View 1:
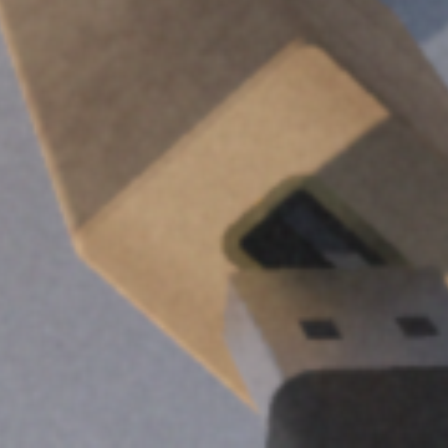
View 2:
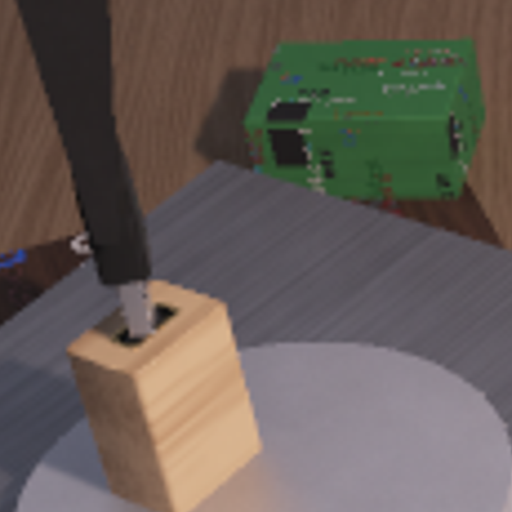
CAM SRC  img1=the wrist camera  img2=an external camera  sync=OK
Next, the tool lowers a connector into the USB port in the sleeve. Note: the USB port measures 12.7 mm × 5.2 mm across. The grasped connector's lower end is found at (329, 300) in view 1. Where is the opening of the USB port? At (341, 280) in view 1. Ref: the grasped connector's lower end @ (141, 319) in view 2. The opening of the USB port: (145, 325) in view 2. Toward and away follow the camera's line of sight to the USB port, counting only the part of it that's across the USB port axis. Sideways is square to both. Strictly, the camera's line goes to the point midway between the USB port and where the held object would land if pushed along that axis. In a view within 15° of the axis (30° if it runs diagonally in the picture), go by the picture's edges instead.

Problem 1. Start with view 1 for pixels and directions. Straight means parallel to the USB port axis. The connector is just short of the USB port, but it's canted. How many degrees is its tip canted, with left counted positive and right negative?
+1.6°
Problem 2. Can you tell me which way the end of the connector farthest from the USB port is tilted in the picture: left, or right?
Right
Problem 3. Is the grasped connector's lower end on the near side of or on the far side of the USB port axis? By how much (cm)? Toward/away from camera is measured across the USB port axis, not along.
0.08 cm to the near side
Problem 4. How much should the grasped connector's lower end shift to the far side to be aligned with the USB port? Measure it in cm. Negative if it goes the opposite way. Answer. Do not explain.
0.08
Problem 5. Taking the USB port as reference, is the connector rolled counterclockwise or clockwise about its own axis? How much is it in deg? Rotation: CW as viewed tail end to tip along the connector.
43.6 deg counterclockwise
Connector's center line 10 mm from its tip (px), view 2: (128, 273)
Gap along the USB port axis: 0.22 cm
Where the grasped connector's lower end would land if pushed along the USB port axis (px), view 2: (144, 329)
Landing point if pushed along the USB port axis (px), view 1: (317, 277)
